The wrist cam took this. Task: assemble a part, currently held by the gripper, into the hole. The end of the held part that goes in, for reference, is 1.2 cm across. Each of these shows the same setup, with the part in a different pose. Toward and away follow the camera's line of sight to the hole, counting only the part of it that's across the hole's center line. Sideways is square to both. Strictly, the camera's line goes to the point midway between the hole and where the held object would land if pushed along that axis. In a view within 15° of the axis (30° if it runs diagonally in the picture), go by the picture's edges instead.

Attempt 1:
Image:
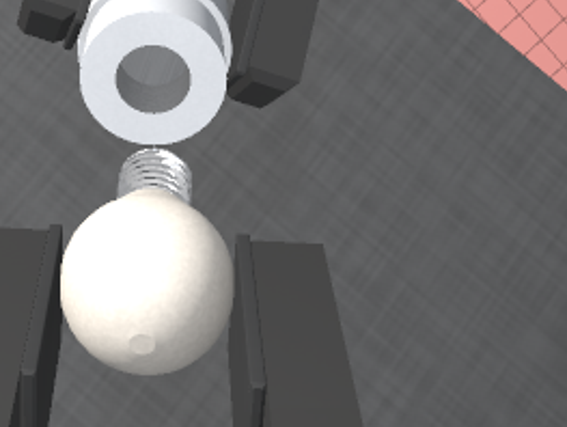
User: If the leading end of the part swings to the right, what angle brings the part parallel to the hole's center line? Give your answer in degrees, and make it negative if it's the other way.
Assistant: -1

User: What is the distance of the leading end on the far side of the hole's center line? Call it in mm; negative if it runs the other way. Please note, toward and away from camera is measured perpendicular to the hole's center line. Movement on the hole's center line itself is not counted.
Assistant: 9.5

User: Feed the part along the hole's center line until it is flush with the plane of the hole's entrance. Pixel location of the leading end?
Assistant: (157, 128)

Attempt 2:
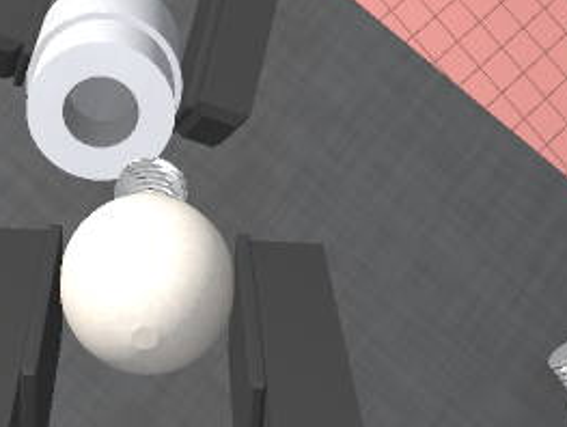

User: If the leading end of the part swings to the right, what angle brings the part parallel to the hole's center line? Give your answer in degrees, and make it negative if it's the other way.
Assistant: -1

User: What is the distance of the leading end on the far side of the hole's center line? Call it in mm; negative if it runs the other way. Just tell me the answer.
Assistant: 7.7

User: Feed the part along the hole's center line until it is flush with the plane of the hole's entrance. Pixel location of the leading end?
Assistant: (151, 156)

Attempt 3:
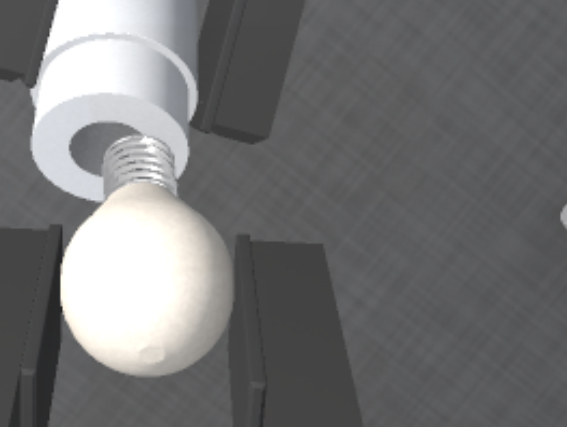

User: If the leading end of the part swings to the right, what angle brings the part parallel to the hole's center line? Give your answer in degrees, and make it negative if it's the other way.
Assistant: 5

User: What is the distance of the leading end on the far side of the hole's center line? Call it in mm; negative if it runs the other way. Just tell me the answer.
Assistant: 0.0

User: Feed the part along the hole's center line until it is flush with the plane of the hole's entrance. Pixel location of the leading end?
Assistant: (138, 152)

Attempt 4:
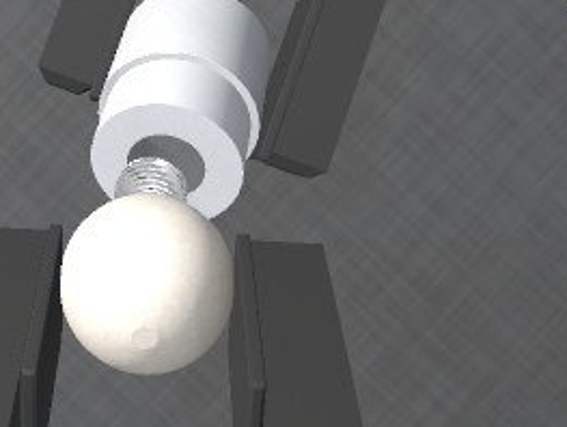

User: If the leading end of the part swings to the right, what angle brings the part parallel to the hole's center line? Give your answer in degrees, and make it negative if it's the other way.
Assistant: 6

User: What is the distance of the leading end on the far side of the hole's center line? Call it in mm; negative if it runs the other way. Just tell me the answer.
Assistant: 1.5

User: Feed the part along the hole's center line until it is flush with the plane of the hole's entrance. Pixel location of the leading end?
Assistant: (155, 170)

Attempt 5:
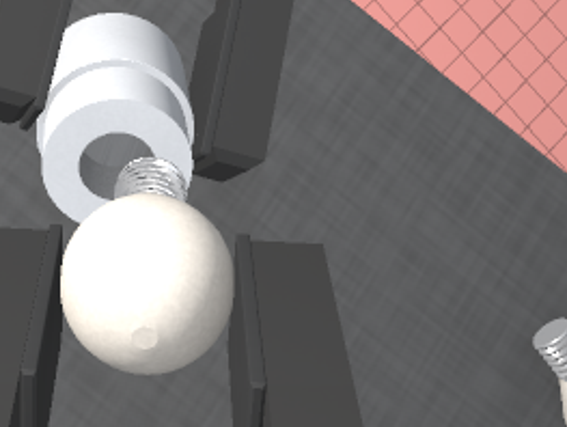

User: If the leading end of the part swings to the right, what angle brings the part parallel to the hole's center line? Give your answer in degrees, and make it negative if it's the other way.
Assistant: -4

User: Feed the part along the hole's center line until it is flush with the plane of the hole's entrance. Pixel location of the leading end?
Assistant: (148, 165)

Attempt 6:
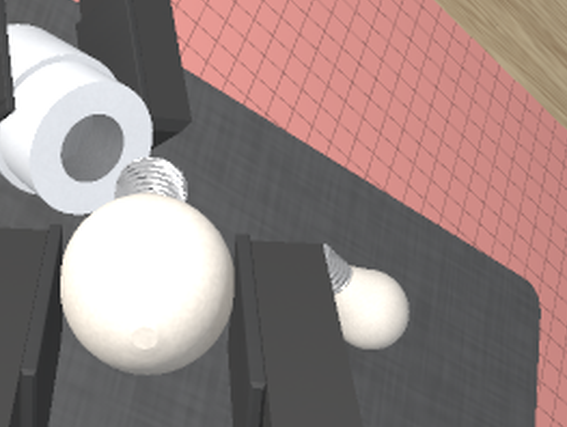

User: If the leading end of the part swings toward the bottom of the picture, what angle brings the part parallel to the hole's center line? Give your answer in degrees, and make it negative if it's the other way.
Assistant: 25

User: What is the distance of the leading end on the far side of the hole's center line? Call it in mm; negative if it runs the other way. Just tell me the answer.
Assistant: -2.6

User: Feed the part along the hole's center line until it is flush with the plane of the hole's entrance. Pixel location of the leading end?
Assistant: (85, 139)

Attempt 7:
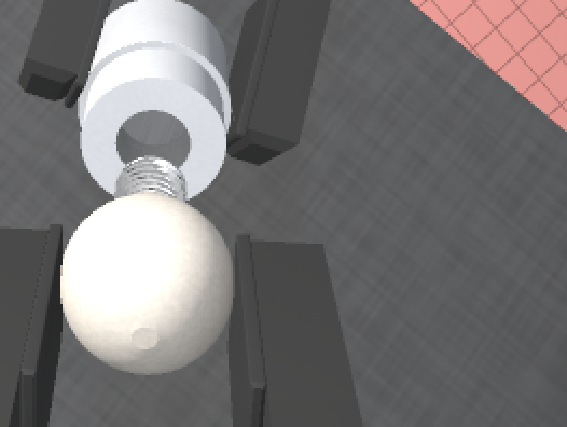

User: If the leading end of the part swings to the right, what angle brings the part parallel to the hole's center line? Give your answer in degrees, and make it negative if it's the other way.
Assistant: 0

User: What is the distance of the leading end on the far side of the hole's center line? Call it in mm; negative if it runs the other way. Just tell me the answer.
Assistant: 0.0

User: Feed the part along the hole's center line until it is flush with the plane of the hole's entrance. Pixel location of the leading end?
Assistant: (152, 143)
